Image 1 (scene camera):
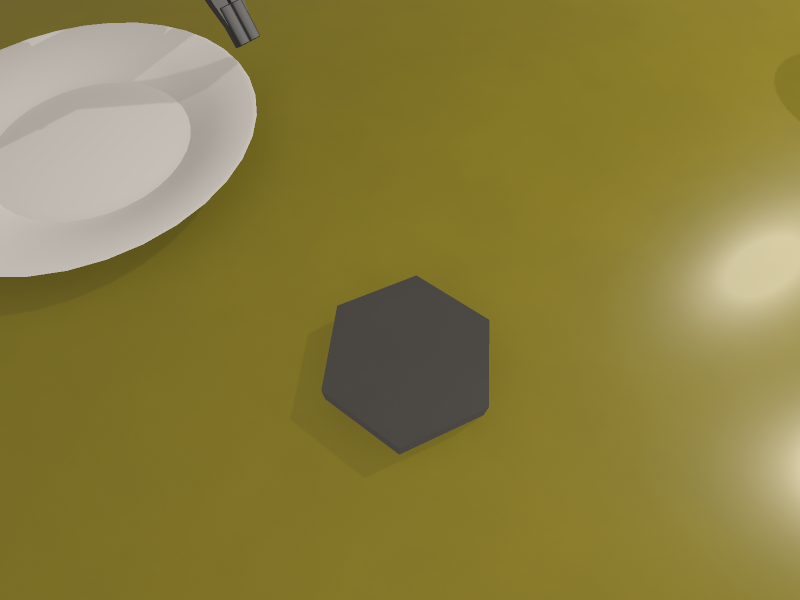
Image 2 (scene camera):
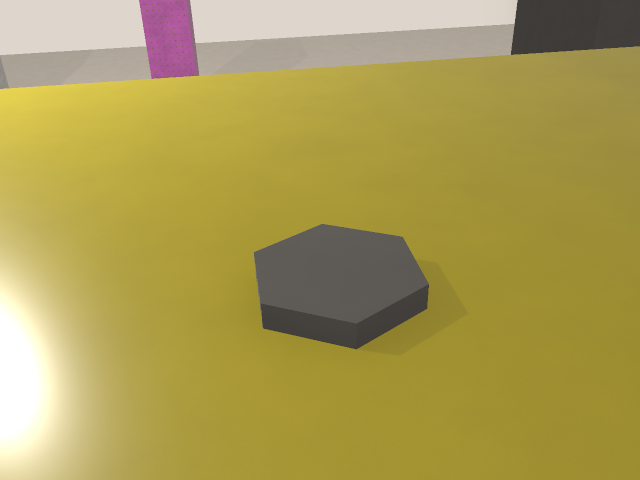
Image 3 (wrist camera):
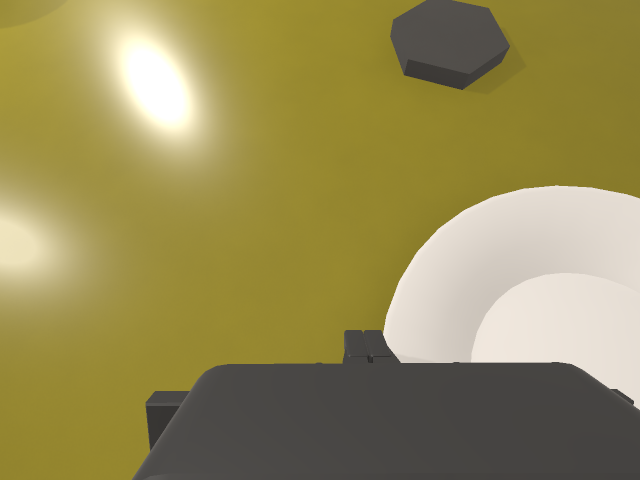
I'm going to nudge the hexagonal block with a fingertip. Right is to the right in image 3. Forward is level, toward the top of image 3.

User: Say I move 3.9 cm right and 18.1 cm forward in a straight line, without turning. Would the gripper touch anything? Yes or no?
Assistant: No
